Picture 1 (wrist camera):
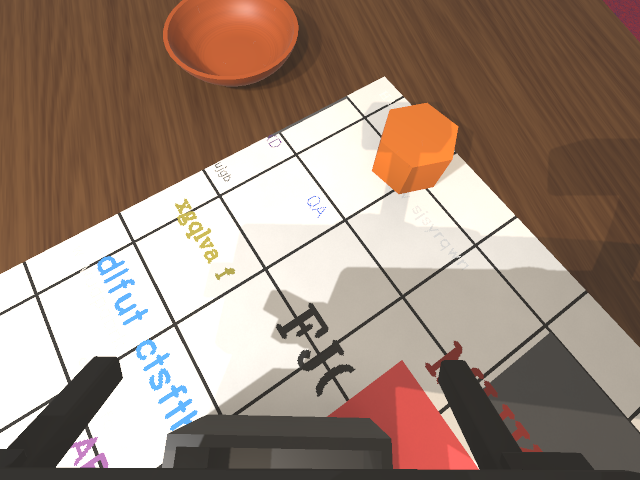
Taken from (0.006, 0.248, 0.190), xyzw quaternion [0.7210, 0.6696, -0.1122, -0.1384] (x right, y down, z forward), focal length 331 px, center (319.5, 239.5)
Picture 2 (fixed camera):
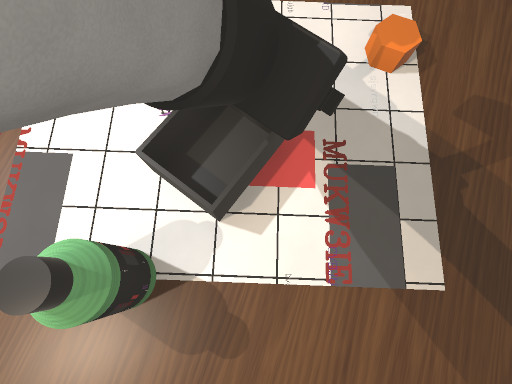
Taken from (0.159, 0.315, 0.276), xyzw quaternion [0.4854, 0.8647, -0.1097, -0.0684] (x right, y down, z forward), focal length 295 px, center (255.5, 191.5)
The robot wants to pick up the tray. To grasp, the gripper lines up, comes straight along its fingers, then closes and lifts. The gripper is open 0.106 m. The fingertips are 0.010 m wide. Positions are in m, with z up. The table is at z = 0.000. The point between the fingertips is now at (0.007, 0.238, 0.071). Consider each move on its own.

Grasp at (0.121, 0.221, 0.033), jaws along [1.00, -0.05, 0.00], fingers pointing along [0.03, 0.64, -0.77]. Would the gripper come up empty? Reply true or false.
false

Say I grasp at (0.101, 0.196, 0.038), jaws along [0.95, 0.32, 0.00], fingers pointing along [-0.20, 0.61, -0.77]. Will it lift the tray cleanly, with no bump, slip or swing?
No.

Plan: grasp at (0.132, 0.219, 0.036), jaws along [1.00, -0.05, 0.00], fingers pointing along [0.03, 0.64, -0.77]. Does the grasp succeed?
Yes

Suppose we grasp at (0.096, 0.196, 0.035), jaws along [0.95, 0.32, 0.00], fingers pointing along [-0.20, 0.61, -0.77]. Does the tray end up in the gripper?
No.

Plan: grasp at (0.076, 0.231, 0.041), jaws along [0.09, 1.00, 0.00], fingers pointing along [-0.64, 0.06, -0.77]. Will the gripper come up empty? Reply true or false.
false
